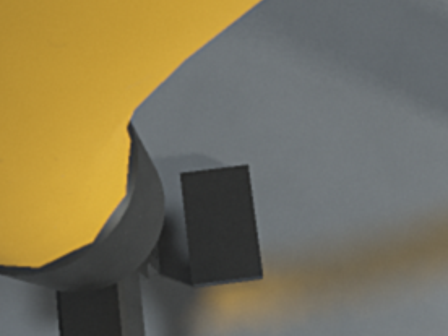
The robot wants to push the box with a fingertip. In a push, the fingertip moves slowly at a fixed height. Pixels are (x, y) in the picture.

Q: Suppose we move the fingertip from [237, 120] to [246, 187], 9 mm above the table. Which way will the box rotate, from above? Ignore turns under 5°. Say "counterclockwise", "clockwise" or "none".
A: clockwise
